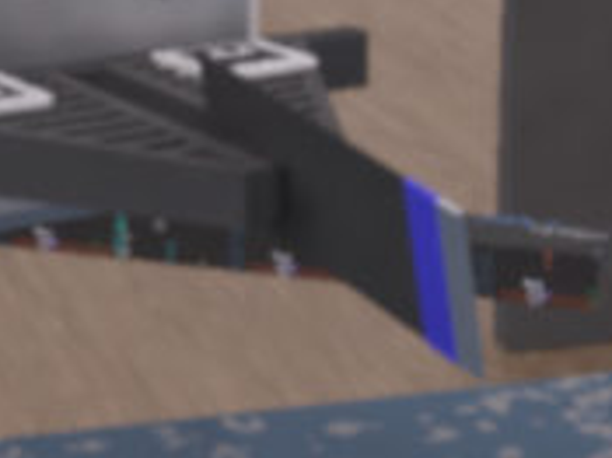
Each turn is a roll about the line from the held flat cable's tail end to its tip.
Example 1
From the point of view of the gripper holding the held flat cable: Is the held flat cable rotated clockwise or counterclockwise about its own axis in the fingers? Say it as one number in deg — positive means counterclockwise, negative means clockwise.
-15
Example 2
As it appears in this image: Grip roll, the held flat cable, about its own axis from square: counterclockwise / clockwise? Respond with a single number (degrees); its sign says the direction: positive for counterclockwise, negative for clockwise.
15
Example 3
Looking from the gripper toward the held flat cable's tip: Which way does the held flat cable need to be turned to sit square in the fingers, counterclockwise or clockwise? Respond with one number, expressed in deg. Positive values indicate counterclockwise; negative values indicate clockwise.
15
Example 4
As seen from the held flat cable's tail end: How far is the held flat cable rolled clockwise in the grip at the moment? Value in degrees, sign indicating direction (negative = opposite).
15
